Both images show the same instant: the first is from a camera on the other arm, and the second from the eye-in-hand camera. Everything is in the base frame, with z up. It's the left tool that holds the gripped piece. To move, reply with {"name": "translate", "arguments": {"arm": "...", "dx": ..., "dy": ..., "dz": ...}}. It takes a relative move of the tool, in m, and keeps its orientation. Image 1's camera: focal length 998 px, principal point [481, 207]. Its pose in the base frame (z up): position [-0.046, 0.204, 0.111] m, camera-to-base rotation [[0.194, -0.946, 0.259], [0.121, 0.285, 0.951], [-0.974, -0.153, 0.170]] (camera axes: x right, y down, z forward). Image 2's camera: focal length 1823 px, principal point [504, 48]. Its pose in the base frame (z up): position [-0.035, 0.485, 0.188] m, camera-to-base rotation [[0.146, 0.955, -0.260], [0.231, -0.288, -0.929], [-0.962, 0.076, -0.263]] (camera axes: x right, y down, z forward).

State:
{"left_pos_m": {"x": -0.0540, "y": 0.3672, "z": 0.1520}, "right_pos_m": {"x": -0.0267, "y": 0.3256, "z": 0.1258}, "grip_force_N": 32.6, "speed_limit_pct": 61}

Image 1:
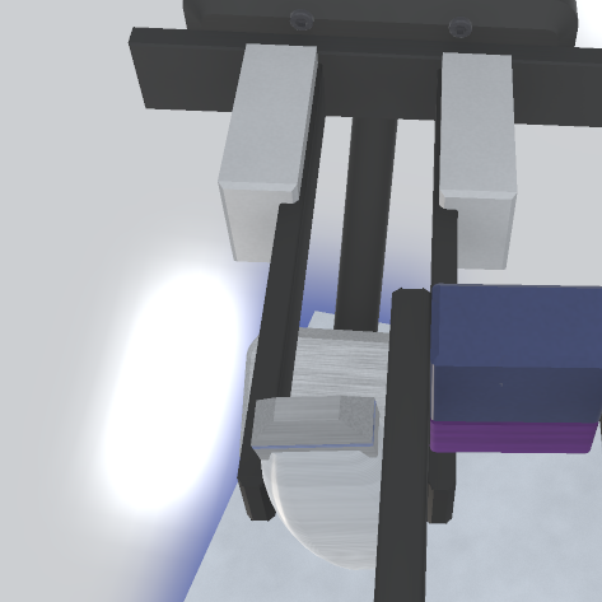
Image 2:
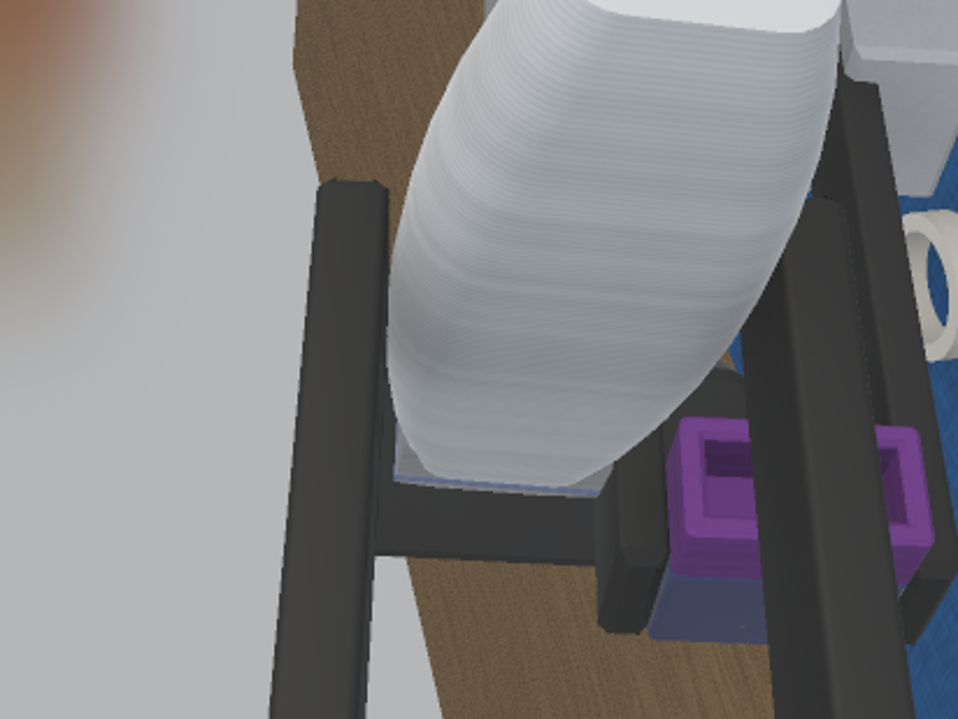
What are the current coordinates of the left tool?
{"x": -0.0540, "y": 0.3672, "z": 0.1520}
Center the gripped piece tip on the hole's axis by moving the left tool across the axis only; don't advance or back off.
{"name": "translate", "arguments": {"arm": "left", "dx": 0.0041, "dy": 0.0040, "dz": -0.0262}}
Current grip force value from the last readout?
32.6 N
